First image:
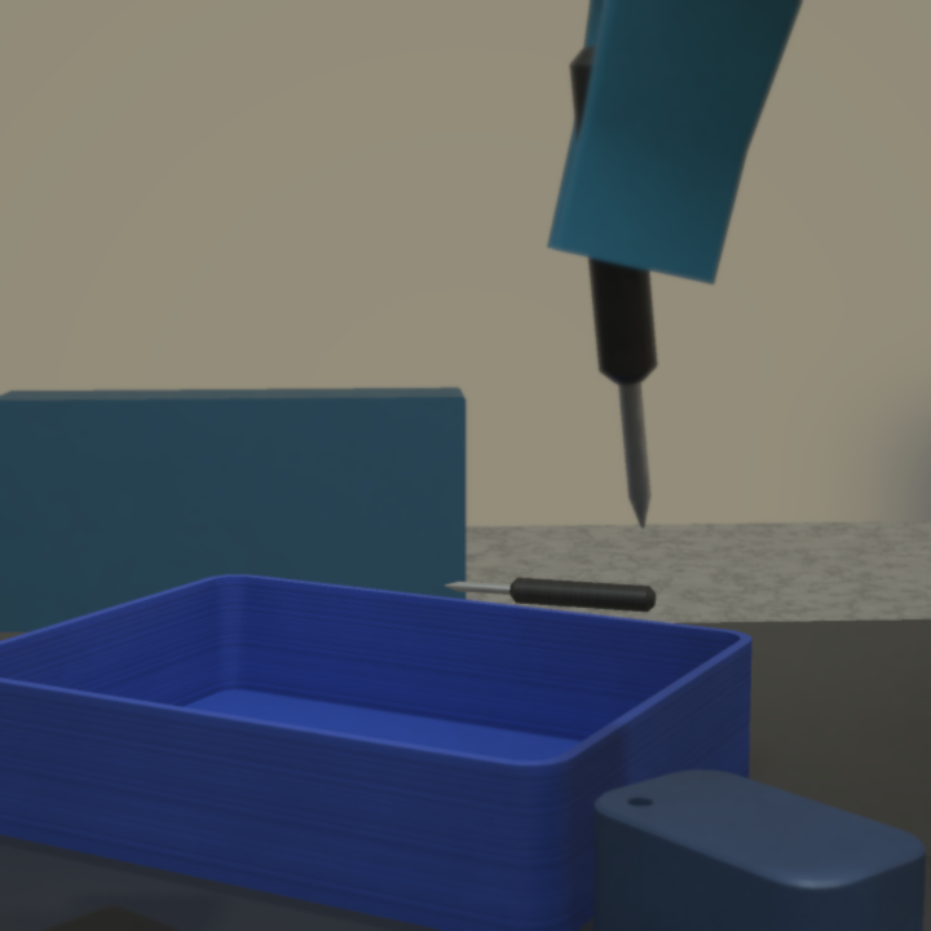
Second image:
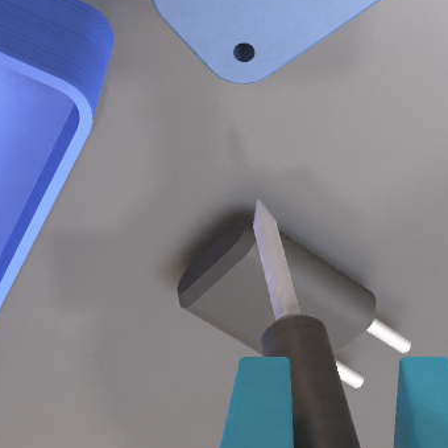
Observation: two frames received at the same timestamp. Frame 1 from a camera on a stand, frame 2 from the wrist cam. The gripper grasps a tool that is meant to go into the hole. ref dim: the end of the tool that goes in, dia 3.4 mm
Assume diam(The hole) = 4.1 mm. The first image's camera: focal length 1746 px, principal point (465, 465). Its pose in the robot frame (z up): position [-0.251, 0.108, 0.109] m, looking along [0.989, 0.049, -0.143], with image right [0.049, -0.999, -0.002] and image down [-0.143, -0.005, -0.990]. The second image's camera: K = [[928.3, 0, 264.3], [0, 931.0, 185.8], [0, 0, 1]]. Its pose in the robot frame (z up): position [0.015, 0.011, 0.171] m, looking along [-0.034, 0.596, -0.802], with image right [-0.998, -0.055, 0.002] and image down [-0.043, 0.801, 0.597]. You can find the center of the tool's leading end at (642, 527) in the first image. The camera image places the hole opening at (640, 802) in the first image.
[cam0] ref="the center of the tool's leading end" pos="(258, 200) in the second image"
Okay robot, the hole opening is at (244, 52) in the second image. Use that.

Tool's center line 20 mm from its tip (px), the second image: (285, 305)
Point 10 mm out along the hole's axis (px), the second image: (243, 79)
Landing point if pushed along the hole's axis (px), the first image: (639, 808)

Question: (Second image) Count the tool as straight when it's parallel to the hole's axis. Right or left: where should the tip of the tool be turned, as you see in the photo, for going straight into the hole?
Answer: right

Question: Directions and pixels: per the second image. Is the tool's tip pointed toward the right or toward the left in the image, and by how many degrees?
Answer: Toward the left, 10.5°

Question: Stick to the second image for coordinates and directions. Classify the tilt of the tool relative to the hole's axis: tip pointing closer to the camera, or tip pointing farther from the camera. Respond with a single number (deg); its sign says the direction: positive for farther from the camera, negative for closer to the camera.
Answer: -6.4

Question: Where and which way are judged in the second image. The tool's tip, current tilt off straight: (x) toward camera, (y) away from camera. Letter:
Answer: x
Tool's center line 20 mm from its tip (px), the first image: (631, 401)
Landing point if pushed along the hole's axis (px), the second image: (259, 54)
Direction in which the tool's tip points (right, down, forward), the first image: [0.12, 0.94, 0.32]
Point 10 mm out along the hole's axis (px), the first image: (641, 740)
